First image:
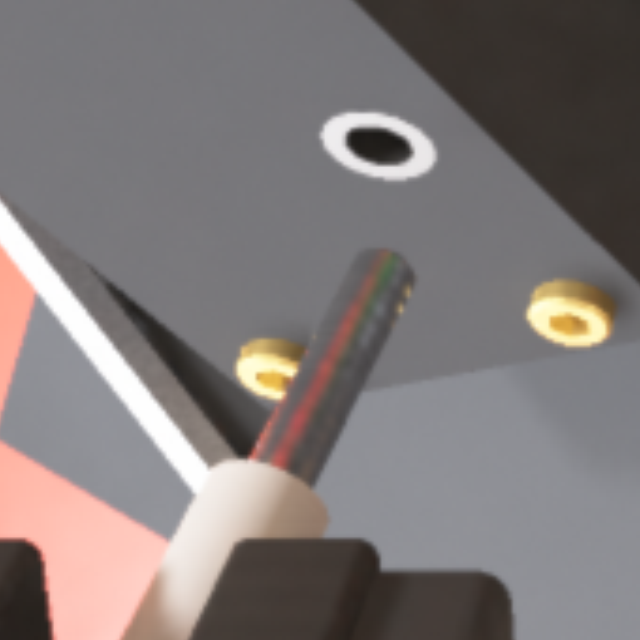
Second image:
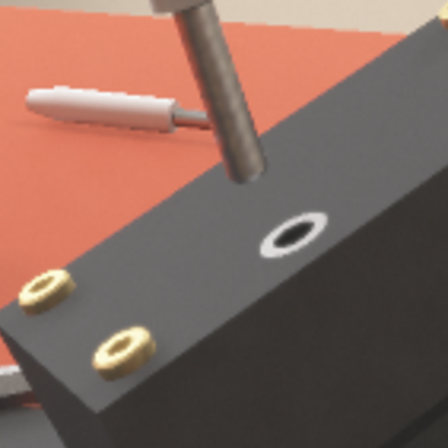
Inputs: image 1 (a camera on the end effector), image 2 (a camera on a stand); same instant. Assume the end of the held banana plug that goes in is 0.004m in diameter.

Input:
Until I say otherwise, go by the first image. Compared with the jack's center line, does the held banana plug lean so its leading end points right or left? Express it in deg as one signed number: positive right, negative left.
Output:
9
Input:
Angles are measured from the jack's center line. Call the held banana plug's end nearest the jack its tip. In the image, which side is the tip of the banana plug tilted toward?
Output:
Right
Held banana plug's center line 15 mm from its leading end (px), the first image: (288, 459)
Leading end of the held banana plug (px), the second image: (250, 177)
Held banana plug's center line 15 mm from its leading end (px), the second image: (200, 29)
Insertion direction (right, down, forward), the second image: [0.42, 0.87, 0.25]
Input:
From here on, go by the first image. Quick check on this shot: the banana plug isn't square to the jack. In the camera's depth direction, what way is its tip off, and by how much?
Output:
Away from the camera, 5°
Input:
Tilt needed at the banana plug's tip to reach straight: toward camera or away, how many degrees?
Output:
Toward, 5°
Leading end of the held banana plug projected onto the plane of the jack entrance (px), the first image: (419, 153)
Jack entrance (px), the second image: (293, 234)
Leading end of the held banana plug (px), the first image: (388, 263)
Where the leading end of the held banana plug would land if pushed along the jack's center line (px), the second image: (288, 248)
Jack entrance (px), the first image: (379, 145)
